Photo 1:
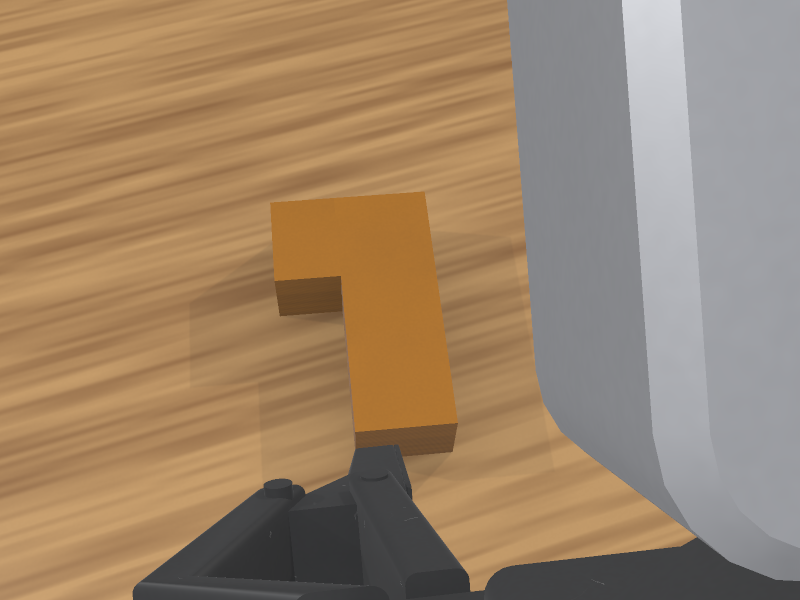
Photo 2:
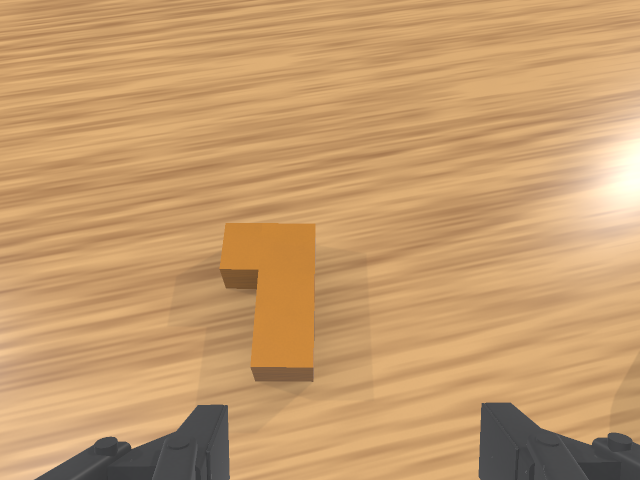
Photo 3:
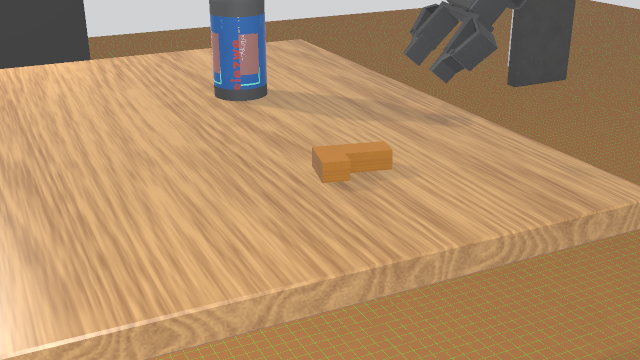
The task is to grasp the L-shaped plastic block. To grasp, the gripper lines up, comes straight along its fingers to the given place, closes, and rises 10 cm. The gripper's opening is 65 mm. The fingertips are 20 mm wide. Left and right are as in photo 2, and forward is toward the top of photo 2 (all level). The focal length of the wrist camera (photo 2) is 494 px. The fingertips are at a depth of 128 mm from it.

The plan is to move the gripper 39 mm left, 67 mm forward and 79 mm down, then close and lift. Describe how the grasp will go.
It's held firmly, and lifts cleanly.

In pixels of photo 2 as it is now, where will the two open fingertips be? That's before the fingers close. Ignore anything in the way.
(184, 322) and (323, 321)

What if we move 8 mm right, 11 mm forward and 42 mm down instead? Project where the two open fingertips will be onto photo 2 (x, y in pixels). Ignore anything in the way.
(274, 432) and (464, 430)

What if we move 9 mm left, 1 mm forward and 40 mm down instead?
(220, 463) and (418, 462)

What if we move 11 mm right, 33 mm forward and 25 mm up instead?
(272, 285) and (528, 283)

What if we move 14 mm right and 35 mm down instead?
(288, 463) and (491, 461)
